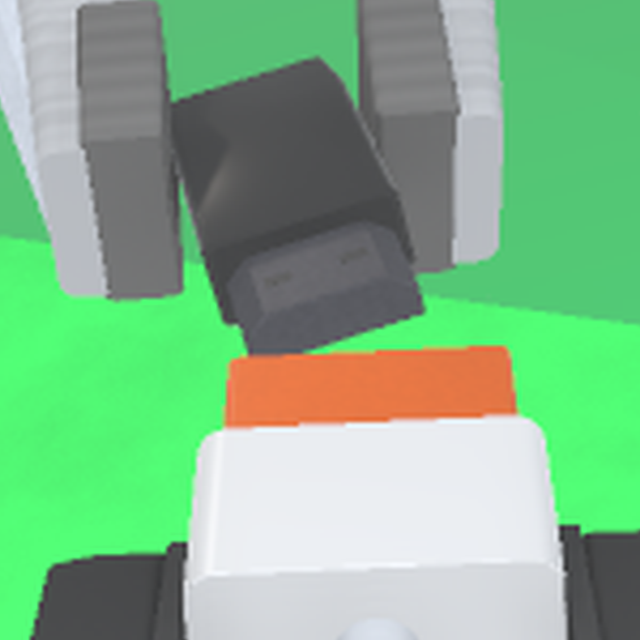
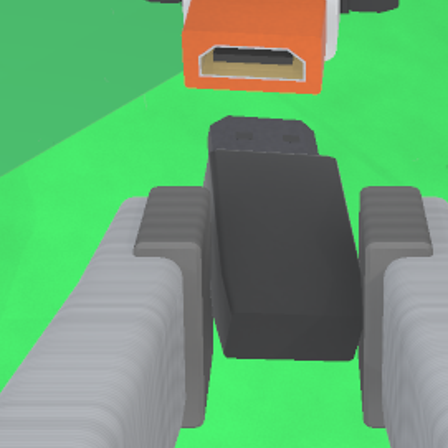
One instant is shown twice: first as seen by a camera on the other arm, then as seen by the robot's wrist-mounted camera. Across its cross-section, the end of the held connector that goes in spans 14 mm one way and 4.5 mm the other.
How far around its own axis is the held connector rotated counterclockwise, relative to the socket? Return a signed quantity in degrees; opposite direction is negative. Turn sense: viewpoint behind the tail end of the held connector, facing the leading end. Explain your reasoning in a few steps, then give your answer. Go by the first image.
Across its leading end, its midline runs from [245, 348] to [421, 291]
Matched to the socket, that would run from [242, 334] to [423, 305]
So it's rolled about 10° clockwise
=> -10
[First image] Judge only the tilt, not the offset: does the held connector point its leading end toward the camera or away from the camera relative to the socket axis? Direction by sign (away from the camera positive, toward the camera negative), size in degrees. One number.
-2
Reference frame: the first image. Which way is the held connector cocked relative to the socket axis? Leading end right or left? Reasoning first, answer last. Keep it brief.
Leading end at [333, 319]
30 mm back along its center line: [266, 143]
If it were straight, that would be at [334, 131]
The difference has a component of 68.7 px left
At about 11.23 px/mm, that's 68.7 / 11.23 = 6.1 mm
Its tail end leans asin(6.1 / 30) = 12° that way, so its leading end points right
=> Right
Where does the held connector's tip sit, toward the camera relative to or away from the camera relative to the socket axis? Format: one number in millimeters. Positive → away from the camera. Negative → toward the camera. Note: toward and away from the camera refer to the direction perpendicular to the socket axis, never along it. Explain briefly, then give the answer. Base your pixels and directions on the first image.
The first image: leading end at [333, 319], socket at [372, 410]
The second image: leading end at [261, 129], socket at [251, 62]
Let g be the gap along the axis, d the offset away from the first image's camera, and s the offset to the right in the first image
s ≈ -2.8 mm
In the first image it looks 6.9 mm out along the axis: 0.59 g - 0.81 d - 0.01 s = 6.9
In the second image it looks 8.5 mm out along the axis: 0.6 g + 0.78 d + 0.17 s = 8.5
Solving: g = 13.3 mm, d = 1.2 mm
=> 1.2
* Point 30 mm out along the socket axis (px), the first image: [367, 194]
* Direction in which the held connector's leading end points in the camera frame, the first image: [0.22, 0.41, -0.89]
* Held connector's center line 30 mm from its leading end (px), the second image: [287, 296]
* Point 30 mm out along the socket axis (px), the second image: [224, 206]
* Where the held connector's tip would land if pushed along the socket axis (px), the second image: [271, 70]
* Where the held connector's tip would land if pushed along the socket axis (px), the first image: [333, 425]
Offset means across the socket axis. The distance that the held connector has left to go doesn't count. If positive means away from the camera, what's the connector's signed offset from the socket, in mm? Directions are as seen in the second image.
+0.7 mm
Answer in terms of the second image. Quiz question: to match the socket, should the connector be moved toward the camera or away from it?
Toward it
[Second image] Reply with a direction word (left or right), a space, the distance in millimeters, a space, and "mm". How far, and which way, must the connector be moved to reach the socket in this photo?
left 3.0 mm
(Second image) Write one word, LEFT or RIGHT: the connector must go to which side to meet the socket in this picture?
LEFT
